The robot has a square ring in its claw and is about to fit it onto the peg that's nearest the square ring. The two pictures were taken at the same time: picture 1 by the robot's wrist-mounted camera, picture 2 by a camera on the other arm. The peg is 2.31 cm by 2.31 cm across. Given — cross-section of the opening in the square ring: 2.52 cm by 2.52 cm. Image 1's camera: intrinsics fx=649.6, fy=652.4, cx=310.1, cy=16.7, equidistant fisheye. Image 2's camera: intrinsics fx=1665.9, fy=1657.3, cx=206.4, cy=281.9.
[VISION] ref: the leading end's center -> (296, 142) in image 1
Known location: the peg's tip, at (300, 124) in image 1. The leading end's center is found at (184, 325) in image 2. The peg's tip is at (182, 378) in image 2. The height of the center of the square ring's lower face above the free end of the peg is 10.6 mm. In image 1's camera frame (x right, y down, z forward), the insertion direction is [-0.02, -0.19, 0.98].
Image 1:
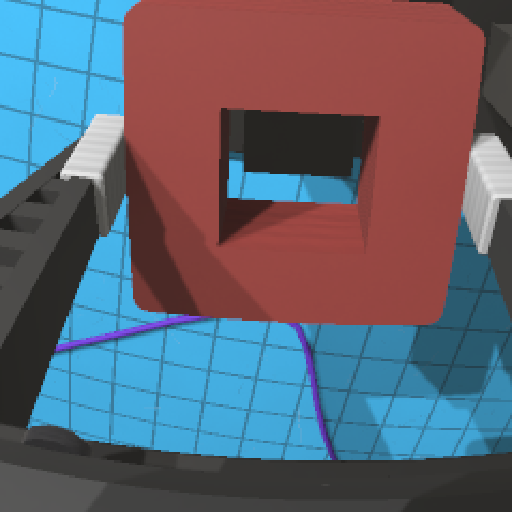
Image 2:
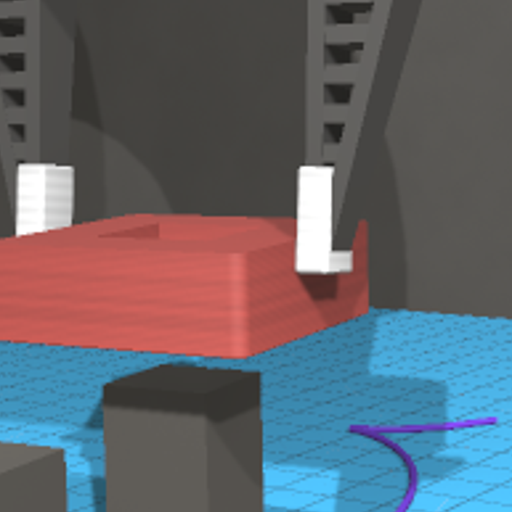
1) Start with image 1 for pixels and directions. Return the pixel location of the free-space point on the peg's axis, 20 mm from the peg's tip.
(301, 163)

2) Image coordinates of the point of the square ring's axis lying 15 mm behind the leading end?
(296, 175)

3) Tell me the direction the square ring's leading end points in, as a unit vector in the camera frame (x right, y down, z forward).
[-0.02, -0.19, 0.98]

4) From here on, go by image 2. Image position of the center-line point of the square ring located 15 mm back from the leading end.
(182, 250)

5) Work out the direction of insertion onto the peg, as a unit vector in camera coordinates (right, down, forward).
[0.03, 0.99, 0.14]

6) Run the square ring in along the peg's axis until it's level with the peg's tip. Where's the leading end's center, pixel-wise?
(186, 378)

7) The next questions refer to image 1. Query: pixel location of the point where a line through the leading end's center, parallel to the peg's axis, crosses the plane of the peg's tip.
(295, 123)

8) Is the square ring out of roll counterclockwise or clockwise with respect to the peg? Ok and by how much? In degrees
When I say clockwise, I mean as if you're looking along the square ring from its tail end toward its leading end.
0 degrees

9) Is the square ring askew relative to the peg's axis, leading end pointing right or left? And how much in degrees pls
0 degrees

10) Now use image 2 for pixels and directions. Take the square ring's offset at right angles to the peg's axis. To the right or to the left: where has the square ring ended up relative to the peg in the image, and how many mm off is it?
To the right, 0.8 mm
